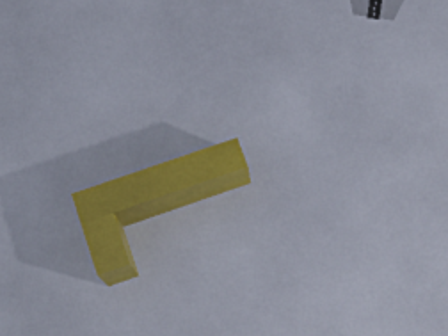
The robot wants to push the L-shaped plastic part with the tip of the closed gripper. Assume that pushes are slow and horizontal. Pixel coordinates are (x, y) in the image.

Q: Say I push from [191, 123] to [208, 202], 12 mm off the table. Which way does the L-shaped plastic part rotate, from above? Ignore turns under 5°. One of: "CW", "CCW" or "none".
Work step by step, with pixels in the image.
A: In the image, it goes mostly down.
The center of mass is at [151, 203].
The push's line passes right of the center of mass.
Pushing down, right of the center of mass, turns it clockwise.
Answer: CW
